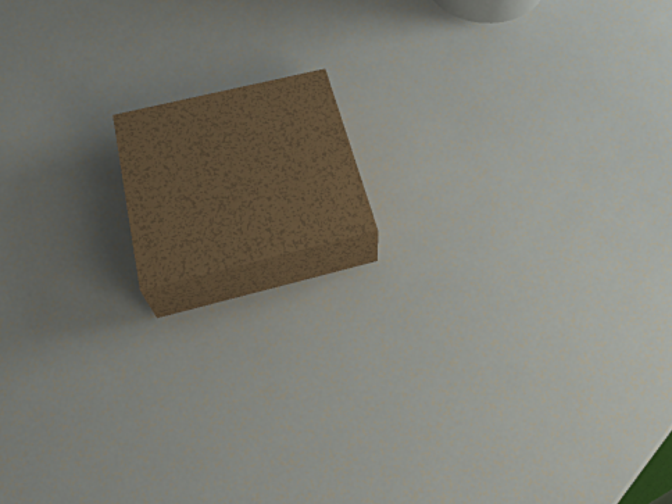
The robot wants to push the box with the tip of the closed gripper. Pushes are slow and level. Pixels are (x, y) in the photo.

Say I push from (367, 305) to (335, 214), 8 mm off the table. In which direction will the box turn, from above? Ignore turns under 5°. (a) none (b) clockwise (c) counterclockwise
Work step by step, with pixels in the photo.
In the photo, it goes mostly up.
The center of mass is at (244, 187). Projected to the push's height, it's at (247, 196).
The push's line passes right of the center of mass.
Pushing up, right of the center of mass, turns it counterclockwise.
Answer: c
